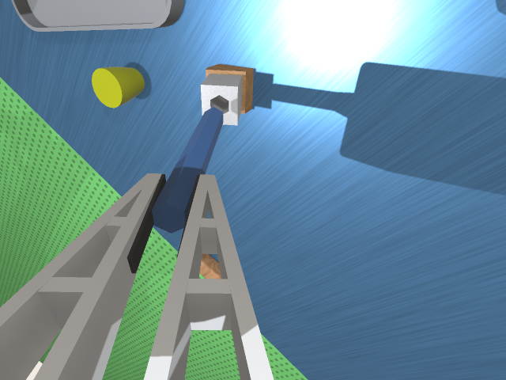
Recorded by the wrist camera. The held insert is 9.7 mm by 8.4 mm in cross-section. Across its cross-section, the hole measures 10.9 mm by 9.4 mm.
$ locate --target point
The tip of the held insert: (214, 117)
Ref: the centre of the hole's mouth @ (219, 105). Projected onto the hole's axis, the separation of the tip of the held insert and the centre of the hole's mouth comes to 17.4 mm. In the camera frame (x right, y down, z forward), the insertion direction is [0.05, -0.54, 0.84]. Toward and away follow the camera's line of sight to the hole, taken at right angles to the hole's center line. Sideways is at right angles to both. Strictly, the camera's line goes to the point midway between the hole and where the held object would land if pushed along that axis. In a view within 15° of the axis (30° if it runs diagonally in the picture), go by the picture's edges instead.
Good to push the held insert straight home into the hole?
Yes. It's lined up and straight, so guide it straight in.
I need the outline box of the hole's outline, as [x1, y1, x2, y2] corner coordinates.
[210, 95, 228, 115]
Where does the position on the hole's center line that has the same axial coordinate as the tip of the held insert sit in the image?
(214, 117)
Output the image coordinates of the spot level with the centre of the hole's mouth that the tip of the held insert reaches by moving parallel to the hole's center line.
(219, 105)
